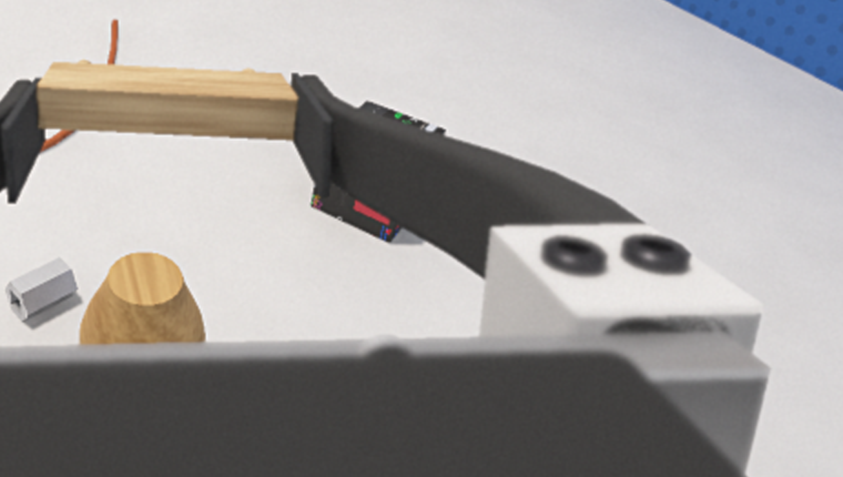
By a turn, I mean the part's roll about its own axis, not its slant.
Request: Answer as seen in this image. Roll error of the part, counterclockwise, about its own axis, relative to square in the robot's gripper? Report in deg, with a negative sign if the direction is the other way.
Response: -4
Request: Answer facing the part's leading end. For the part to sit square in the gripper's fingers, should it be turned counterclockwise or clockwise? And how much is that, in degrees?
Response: 4 degrees clockwise
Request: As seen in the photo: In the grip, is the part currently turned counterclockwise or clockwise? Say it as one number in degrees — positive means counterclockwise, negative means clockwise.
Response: -4
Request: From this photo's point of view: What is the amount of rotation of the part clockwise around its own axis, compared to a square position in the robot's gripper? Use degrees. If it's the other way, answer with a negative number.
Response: +4
